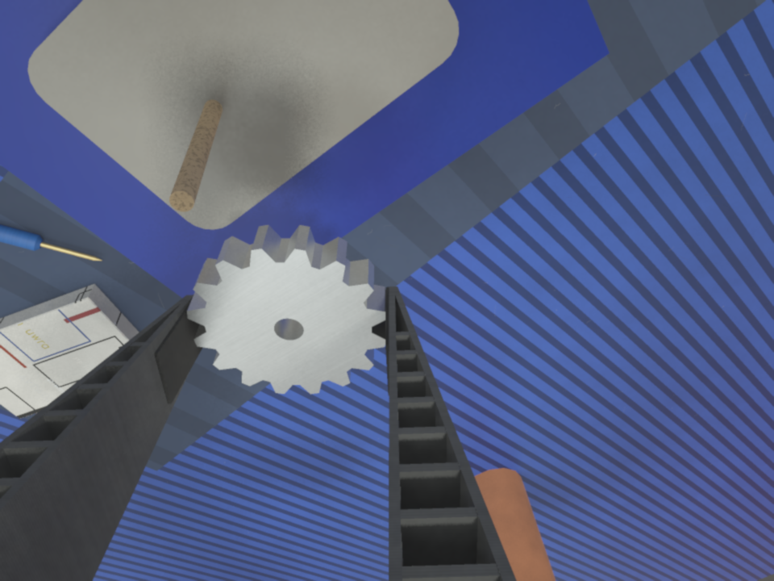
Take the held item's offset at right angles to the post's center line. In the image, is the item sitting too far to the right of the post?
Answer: Yes
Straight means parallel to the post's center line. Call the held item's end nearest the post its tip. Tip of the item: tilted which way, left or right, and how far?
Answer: 6° to the right
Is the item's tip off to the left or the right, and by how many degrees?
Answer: The right, 6°
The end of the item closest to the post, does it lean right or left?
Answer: It leans right.
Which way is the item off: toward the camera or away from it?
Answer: Away from the camera, 23.5 mm.
